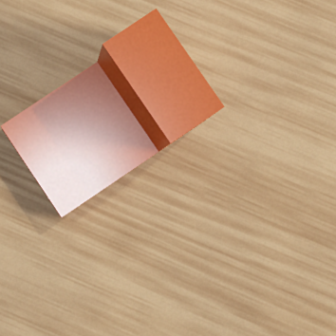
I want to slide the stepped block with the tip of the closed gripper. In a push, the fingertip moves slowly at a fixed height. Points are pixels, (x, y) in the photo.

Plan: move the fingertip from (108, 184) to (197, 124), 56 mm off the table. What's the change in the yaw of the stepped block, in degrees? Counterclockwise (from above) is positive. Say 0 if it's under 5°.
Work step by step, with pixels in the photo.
In the photo, it goes mostly right.
The center of mass is at (129, 104). Projected to the push's height, it's at (134, 96).
The push's line passes below the center of mass.
Pushing right, below the center of mass, turns it counterclockwise.
Answer: 27
